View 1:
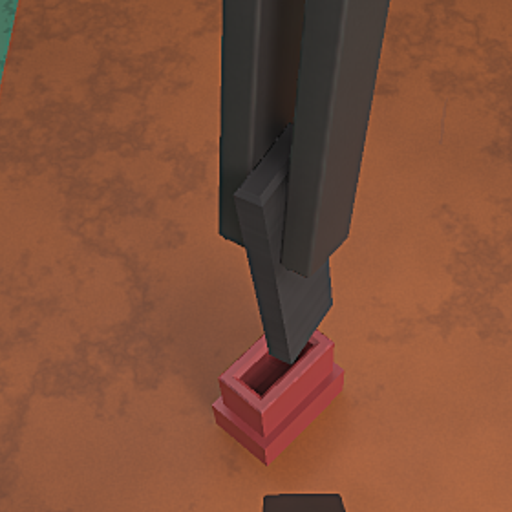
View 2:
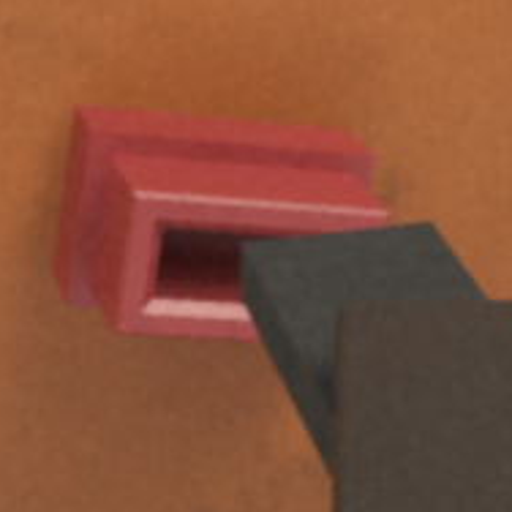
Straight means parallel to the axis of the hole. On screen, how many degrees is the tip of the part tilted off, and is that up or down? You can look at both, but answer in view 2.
6°, up
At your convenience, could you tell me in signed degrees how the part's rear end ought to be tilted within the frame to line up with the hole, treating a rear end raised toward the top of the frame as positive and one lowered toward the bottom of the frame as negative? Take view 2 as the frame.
+6°
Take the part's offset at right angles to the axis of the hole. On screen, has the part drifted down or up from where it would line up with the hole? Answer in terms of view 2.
Up
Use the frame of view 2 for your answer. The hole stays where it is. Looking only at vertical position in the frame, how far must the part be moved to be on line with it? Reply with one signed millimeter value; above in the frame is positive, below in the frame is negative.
-8.2 mm
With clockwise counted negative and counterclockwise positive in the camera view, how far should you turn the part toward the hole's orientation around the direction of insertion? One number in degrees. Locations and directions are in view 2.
-11°
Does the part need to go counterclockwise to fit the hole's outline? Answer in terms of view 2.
No
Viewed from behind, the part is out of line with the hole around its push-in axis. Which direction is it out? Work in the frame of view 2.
Counterclockwise
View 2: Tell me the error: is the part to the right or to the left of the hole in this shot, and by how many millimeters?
To the right, 2.0 millimeters
